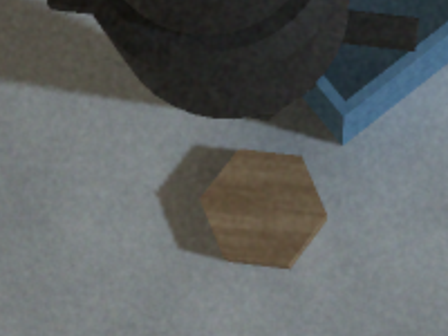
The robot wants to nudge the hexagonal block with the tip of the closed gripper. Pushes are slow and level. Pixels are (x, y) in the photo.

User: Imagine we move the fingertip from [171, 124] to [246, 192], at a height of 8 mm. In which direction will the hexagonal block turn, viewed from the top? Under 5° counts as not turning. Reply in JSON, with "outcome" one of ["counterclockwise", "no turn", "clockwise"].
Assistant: {"outcome": "no turn"}
